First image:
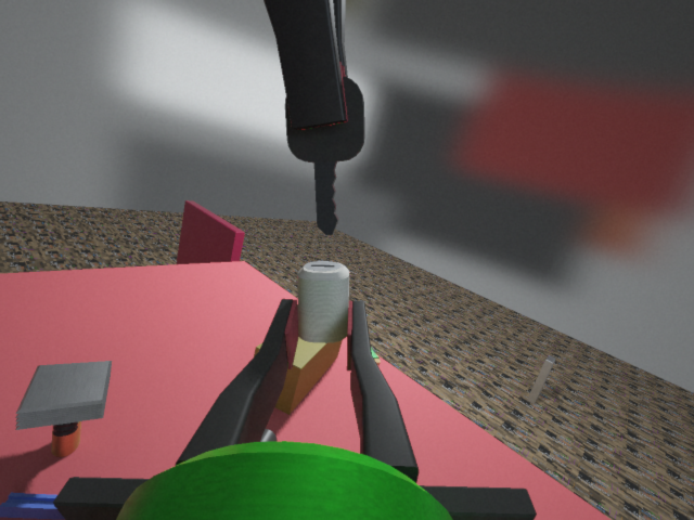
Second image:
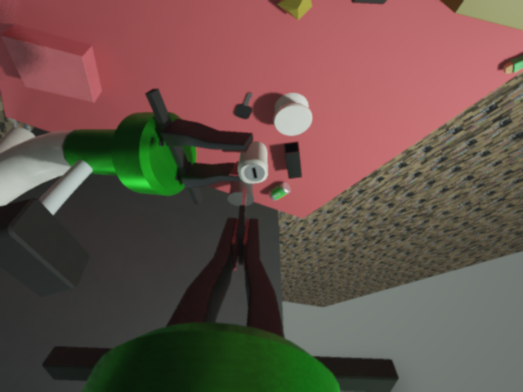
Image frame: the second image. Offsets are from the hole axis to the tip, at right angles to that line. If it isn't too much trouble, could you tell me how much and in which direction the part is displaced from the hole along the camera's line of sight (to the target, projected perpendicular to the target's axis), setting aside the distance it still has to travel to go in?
4.6 mm away from the camera

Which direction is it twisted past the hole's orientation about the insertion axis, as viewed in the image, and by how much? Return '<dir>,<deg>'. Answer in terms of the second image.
clockwise,10

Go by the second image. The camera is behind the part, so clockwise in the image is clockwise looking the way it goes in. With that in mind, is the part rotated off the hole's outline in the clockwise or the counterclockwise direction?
It's rotated off in the clockwise direction.

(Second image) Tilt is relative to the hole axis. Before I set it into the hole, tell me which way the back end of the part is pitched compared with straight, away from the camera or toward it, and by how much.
Toward the camera by 4°

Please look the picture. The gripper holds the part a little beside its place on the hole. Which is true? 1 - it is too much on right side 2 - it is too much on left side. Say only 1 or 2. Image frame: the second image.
2

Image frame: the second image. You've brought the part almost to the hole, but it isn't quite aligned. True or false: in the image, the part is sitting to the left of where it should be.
True

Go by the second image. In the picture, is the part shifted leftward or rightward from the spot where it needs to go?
It's shifted leftward.
